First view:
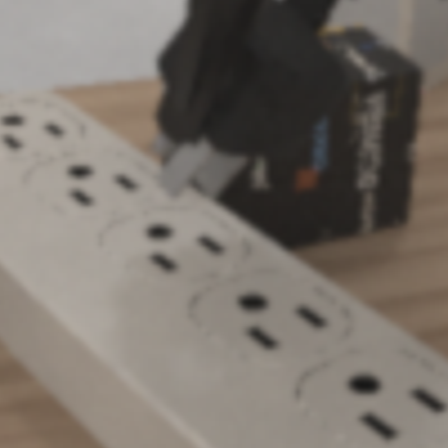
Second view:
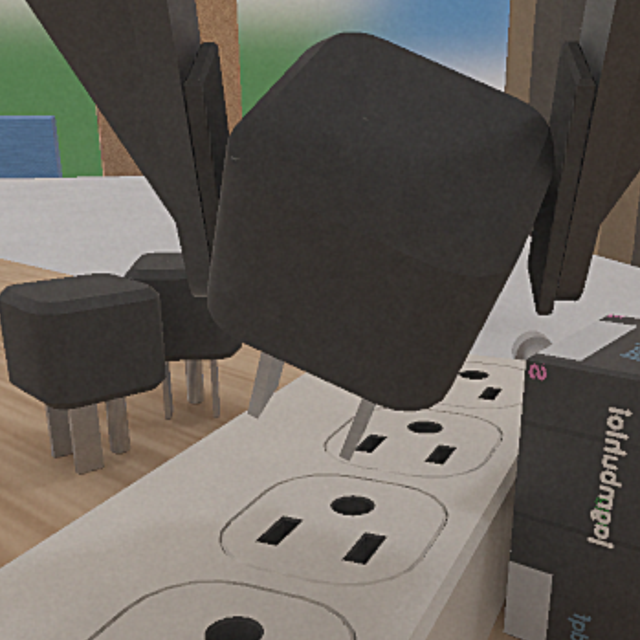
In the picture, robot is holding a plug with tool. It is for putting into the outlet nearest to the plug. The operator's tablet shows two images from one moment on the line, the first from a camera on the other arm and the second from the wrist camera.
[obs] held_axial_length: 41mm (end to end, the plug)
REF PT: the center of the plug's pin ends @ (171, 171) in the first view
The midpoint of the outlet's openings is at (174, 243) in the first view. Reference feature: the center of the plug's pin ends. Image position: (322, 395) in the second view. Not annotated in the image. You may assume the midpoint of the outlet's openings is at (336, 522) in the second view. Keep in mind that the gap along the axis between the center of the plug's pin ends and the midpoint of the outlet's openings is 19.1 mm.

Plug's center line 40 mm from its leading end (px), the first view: (283, 35)
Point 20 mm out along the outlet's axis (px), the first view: (174, 164)
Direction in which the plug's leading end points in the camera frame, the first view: [-0.56, 0.73, 0.39]
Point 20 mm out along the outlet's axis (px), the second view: (335, 387)
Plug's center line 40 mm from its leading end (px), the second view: (409, 134)
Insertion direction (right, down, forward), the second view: [0.00, 0.93, 0.37]
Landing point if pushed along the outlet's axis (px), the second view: (324, 524)
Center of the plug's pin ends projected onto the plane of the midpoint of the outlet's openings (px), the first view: (171, 247)
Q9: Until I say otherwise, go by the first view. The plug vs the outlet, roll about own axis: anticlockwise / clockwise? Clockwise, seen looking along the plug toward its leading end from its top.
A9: Anticlockwise
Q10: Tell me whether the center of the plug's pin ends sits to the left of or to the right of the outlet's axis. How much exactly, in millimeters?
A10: Left, 0.6 mm
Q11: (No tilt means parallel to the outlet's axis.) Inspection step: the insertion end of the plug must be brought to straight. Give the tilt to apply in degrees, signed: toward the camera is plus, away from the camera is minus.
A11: 5.3°
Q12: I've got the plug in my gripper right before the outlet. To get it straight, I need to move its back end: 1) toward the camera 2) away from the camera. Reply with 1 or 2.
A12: 2
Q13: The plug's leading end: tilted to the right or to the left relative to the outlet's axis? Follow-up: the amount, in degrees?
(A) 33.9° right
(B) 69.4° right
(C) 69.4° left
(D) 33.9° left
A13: D
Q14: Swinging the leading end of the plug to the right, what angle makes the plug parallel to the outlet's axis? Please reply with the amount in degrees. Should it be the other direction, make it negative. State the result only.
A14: 33.9
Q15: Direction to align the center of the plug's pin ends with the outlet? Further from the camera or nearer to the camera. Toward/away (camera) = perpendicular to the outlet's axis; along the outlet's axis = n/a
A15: Further
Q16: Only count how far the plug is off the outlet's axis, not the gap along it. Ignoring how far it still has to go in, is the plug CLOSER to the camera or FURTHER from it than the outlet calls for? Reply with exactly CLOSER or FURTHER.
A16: CLOSER
